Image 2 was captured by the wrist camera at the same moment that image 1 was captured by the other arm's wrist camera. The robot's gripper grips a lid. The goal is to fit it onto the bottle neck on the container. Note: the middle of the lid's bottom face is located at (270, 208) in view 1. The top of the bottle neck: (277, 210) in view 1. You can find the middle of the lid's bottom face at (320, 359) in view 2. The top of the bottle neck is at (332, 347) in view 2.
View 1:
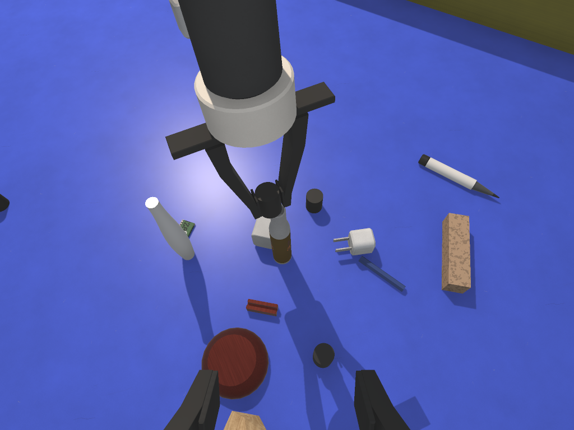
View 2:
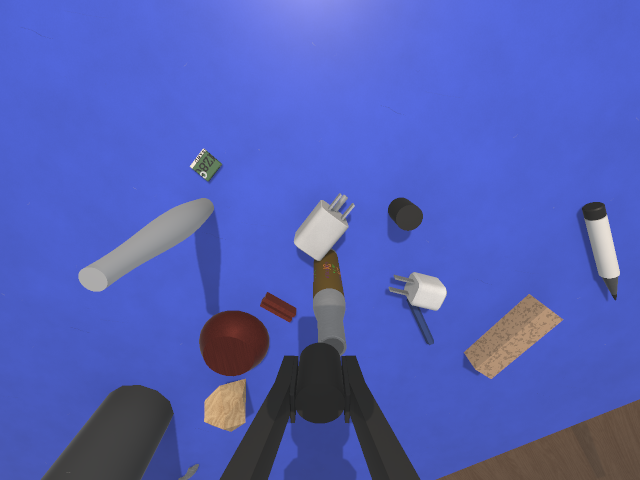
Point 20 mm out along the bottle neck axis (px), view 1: (276, 199)
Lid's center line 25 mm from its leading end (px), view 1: (267, 192)
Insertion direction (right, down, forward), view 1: [0.03, 0.47, 0.88]
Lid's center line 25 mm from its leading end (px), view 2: (320, 401)
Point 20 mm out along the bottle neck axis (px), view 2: (334, 379)
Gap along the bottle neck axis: 7.9 mm
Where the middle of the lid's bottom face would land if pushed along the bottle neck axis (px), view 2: (319, 348)
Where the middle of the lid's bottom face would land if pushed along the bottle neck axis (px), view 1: (271, 213)
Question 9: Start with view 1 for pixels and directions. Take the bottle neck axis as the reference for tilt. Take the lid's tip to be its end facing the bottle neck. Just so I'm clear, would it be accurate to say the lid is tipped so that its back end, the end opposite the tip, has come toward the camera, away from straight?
No
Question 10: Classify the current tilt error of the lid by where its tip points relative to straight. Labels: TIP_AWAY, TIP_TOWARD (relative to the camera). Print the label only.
TIP_TOWARD
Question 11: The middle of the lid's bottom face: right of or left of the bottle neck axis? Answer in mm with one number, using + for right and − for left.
-6.1
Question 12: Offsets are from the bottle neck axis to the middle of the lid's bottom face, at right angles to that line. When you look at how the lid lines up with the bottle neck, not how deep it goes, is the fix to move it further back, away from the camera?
Yes
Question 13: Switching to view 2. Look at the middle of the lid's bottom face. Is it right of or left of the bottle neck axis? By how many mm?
Left, 6.5 mm
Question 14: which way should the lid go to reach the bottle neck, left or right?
right
